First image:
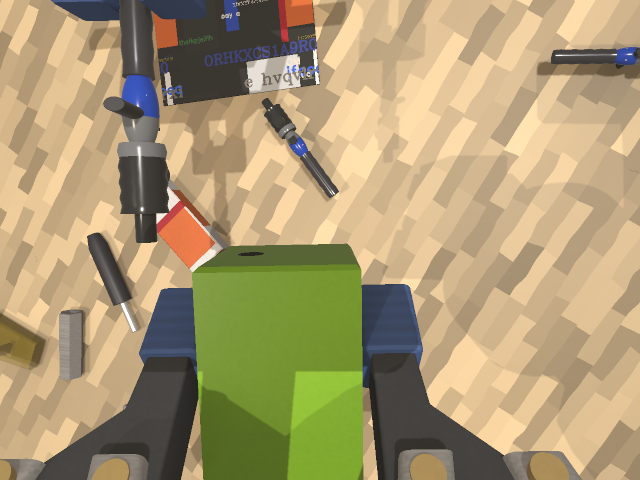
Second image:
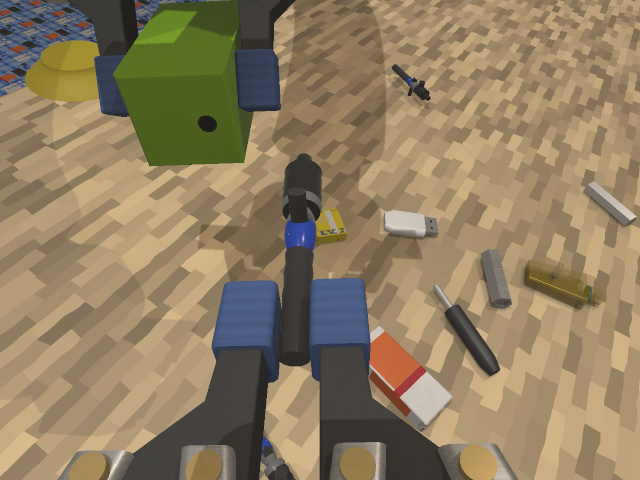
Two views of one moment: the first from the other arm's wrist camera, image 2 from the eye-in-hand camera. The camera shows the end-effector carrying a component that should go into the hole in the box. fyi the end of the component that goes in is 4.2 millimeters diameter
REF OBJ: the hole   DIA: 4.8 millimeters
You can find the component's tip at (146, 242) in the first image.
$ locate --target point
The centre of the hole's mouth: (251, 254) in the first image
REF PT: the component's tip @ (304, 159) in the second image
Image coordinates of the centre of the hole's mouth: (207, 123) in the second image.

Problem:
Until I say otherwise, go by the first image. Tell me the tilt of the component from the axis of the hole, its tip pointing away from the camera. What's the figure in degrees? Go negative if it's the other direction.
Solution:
-1

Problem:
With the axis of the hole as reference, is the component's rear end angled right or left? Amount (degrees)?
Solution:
Right, 1°

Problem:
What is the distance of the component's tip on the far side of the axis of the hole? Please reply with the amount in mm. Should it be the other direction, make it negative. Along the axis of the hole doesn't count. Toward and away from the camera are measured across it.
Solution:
+17.4

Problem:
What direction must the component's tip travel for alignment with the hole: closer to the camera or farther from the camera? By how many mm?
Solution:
Closer, 17.4 mm

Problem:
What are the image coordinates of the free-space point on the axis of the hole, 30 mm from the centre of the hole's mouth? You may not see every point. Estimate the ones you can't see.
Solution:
(244, 86)

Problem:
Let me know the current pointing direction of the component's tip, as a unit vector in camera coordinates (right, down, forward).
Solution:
[0.01, 1.00, 0.10]

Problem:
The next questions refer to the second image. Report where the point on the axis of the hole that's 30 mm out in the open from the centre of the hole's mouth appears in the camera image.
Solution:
(182, 203)

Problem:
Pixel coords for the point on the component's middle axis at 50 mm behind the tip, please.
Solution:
(296, 320)

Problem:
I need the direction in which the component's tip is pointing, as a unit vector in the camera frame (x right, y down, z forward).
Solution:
[0.01, -0.74, 0.67]

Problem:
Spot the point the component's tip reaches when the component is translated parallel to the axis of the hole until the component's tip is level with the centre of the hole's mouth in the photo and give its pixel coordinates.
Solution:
(304, 156)

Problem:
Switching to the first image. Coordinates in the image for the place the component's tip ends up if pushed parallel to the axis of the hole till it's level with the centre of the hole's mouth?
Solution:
(147, 248)
